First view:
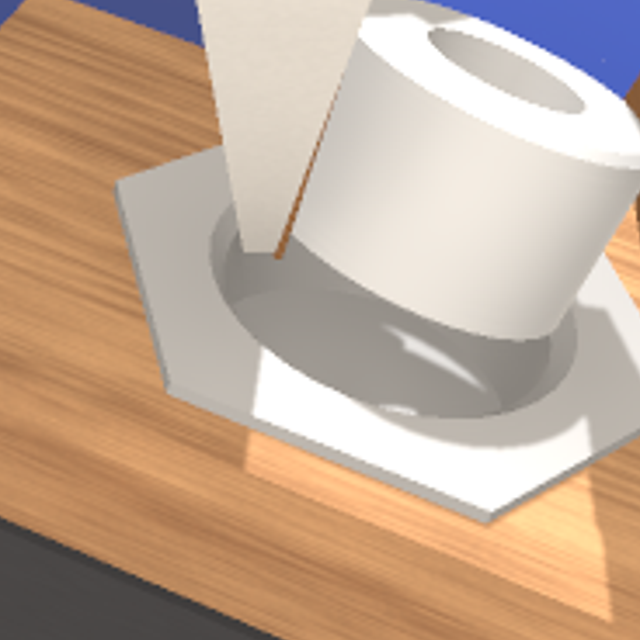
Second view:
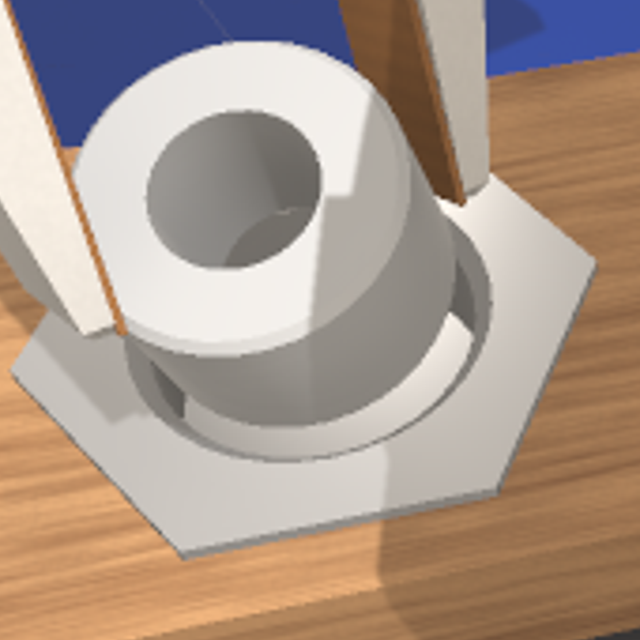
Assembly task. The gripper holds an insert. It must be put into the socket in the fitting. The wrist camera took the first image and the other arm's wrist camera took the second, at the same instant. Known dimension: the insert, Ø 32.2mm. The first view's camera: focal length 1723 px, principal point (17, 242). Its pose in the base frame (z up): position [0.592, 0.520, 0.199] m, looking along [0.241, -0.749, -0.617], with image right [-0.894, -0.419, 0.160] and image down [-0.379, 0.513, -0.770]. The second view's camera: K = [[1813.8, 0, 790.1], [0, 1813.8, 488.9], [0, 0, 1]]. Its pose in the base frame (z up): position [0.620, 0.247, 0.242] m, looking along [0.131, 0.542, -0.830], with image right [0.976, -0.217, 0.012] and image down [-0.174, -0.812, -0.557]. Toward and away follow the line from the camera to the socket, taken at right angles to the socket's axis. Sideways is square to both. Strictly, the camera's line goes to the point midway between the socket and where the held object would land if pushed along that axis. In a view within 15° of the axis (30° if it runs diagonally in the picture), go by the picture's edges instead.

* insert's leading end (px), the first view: (409, 244)
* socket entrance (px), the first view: (392, 285)
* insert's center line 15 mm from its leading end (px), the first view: (481, 114)
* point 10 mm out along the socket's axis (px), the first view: (423, 208)
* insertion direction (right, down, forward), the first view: [-0.16, 0.77, 0.62]
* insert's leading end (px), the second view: (298, 279)
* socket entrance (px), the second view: (310, 313)
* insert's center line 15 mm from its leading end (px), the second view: (251, 213)
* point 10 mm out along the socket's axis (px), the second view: (289, 250)
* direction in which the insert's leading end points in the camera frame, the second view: [0.04, 0.31, 0.95]
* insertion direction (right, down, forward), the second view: [-0.01, 0.56, 0.83]
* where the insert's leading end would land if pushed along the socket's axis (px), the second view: (309, 314)
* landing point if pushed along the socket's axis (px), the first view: (393, 285)

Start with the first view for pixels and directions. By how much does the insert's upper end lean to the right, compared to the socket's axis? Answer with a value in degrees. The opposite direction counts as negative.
+7.0

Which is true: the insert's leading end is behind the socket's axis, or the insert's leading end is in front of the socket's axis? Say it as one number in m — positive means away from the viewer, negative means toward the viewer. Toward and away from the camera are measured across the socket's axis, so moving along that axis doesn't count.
0.0000

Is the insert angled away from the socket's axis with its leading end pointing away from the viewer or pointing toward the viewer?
toward

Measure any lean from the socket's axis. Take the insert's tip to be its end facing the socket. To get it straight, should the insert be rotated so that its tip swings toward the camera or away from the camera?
Away from the camera

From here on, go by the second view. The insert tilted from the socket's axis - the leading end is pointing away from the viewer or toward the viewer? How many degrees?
away, 13.8°

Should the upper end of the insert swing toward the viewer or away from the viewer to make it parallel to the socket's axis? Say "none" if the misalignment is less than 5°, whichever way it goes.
away
